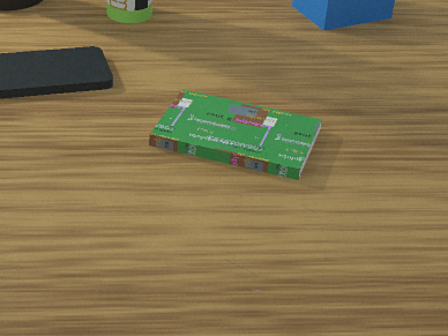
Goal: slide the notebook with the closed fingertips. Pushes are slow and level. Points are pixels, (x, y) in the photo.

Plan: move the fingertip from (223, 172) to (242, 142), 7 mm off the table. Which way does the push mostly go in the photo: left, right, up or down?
up

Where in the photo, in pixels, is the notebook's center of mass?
(236, 132)

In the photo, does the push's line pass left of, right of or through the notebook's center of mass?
Right of it

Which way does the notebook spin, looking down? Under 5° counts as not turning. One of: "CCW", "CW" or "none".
CCW
